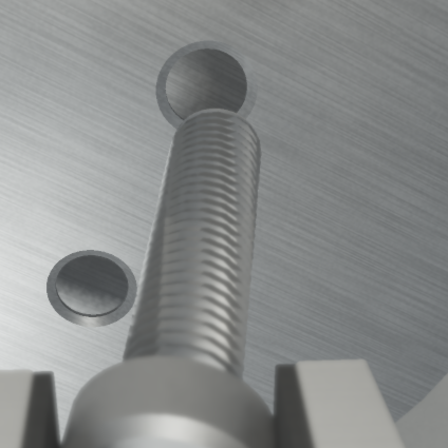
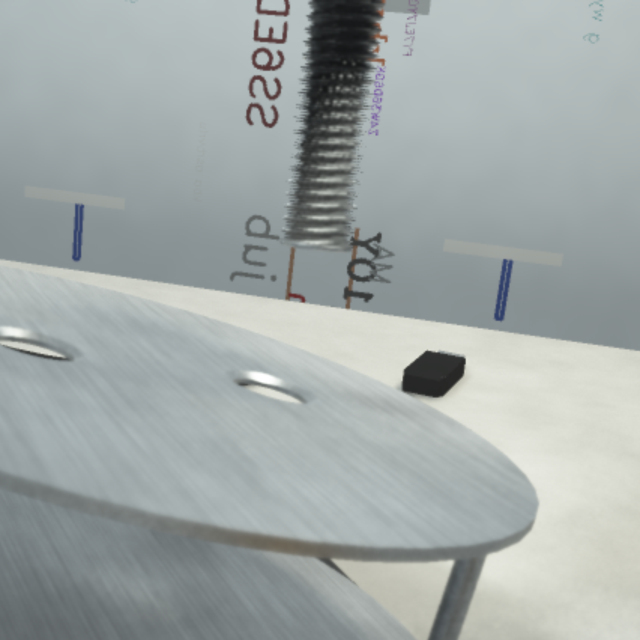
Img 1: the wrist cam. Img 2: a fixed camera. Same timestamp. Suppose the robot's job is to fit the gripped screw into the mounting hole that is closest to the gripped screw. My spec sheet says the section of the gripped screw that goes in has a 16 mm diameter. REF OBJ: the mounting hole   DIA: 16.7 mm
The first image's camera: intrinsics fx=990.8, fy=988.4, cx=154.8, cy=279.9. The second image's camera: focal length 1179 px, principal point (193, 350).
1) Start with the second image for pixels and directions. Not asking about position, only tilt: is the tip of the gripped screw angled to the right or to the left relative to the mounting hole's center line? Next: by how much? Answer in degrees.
Right, 9°
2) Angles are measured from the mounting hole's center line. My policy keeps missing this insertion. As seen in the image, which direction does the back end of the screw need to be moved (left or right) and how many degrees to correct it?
Right, 9 degrees
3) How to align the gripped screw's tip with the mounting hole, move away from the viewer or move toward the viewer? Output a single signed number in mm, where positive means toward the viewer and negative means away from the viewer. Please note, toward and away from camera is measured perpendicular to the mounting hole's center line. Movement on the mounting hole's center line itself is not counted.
0.9
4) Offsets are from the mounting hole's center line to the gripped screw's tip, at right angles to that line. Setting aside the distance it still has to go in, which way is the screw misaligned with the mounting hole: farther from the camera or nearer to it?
Farther
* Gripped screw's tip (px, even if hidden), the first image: (216, 147)
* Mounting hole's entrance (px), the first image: (206, 90)
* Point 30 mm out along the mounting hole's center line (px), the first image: (216, 150)
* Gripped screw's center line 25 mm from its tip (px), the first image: (204, 224)
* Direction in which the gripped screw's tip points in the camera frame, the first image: [0.12, -0.59, 0.80]
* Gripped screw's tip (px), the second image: (315, 247)
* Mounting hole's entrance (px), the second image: (271, 386)
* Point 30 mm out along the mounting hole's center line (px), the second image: (311, 252)
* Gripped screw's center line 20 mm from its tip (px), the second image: (327, 152)
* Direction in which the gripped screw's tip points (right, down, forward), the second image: [-0.11, 0.98, 0.18]
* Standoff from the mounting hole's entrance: 31.1 mm
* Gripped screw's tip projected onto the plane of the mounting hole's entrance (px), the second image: (274, 386)
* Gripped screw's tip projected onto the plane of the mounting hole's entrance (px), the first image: (206, 85)
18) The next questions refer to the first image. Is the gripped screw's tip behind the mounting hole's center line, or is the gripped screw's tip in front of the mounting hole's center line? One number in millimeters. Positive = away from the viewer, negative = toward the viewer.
-1.1
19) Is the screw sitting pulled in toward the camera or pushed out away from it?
Pulled in toward the camera, 1.1 mm.
